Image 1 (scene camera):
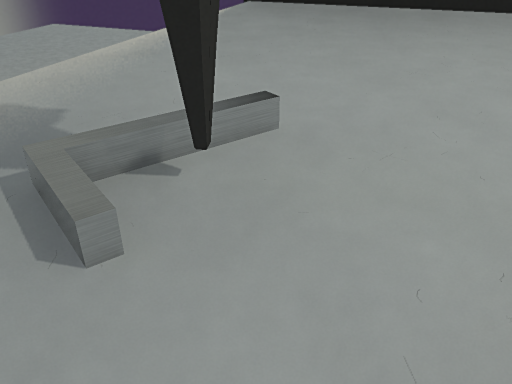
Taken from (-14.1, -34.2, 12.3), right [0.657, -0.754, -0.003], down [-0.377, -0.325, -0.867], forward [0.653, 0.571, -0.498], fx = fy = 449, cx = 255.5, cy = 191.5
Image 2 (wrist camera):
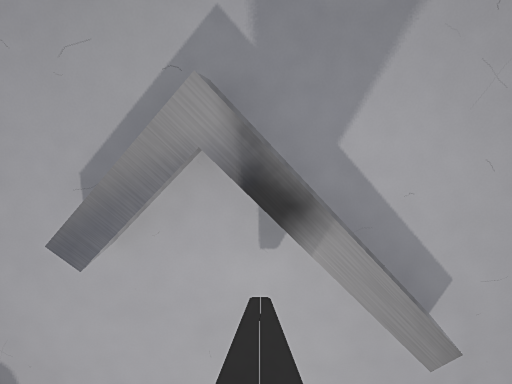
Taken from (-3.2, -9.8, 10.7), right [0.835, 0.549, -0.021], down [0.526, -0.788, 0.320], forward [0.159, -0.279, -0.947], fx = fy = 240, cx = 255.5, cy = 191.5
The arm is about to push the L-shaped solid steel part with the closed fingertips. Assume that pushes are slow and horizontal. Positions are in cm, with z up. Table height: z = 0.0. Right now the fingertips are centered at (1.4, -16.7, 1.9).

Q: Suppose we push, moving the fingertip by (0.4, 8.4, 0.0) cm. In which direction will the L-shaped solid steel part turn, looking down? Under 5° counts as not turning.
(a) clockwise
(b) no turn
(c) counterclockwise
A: c
